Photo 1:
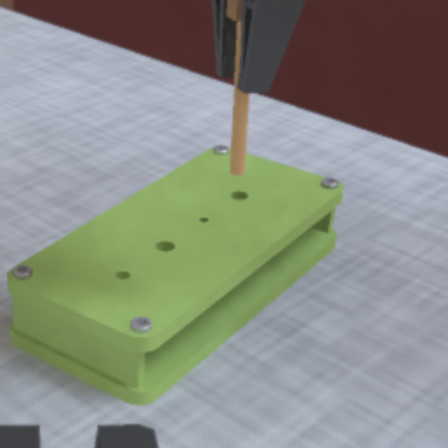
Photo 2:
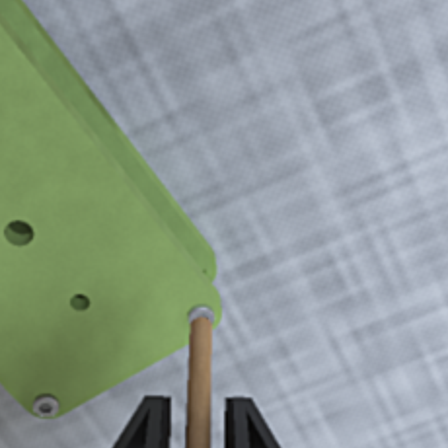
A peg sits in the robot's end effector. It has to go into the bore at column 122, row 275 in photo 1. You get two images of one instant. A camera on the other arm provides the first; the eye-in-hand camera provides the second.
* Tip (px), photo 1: (237, 173)
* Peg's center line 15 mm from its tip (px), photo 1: (240, 121)
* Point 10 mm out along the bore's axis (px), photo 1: (123, 247)
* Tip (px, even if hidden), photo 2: (200, 324)
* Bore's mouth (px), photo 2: (80, 302)
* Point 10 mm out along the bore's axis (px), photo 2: (77, 326)
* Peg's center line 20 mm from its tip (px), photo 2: (199, 392)
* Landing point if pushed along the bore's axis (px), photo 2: (191, 212)
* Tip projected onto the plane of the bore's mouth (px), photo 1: (226, 306)
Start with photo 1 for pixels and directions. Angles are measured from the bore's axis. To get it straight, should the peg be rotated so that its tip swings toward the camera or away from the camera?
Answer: Away from the camera
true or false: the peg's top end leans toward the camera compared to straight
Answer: false
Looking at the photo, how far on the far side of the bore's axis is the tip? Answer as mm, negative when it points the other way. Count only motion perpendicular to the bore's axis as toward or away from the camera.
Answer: -15.3
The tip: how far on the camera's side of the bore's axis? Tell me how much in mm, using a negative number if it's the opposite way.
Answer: 15.3
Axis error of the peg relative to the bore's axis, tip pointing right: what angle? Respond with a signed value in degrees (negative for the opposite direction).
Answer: 1
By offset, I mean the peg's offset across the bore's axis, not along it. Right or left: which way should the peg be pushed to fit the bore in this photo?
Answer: It should be pushed to the left.
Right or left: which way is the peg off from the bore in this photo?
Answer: It's off to the right.
